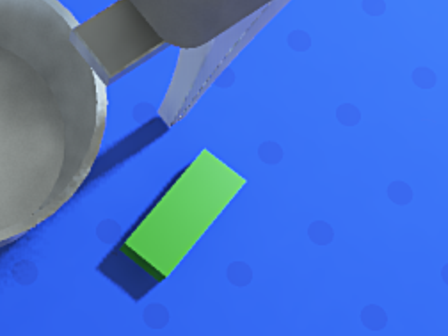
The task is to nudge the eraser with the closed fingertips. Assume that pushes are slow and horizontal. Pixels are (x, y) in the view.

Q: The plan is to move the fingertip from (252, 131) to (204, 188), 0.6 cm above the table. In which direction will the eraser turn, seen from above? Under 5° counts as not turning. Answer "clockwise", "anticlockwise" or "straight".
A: straight
